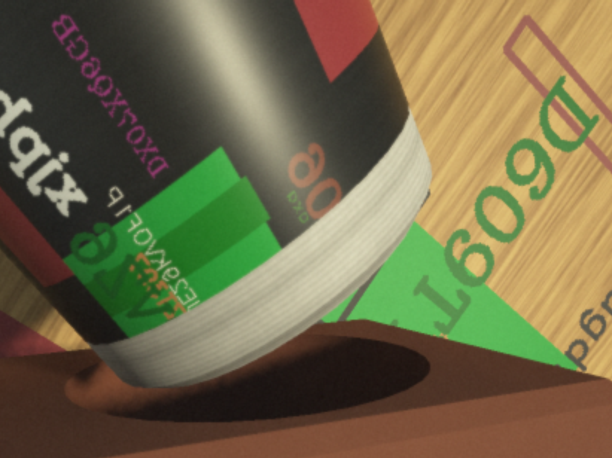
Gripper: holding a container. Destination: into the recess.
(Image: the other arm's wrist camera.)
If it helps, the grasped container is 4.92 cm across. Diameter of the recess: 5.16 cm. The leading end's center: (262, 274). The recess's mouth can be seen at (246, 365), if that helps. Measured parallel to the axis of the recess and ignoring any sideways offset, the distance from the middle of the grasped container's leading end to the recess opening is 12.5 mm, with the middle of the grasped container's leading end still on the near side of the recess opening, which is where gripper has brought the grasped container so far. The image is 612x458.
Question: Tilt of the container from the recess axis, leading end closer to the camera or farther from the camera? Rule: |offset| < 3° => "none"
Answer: farther
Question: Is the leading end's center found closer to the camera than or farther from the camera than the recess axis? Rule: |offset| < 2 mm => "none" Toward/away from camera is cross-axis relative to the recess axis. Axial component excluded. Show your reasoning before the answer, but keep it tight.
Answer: Leading end at (262, 274), recess at (246, 365)
Gap along the axis ≈ 12.5 mm
Pushed straight in, it lands at (267, 362)
Its miss has a component of 1.5 px farther from the camera
Scale that way ≈ 1.48 px/mm
Offset = 1.5 / 1.48 = 1.0 mm
So: none
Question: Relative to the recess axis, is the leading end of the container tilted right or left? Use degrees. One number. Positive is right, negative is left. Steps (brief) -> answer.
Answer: Leading end at (262, 274)
30 mm back along its center line: (120, 49)
If it were straight, that would be at (249, 12)
The difference has a component of 126.1 px left
At about 8.68 px/mm, that's 126.1 / 8.68 = 14.5 mm
Its rear end leans asin(14.5 / 30) = 29° that way, so its leading end points right
So: 29
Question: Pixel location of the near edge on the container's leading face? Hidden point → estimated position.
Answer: (297, 335)
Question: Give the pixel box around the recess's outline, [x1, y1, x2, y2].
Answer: [65, 334, 430, 422]
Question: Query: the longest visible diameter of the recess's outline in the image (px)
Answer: 366 px
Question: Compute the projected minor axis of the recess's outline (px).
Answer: 85 px
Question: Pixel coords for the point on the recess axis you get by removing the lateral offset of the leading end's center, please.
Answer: (240, 276)
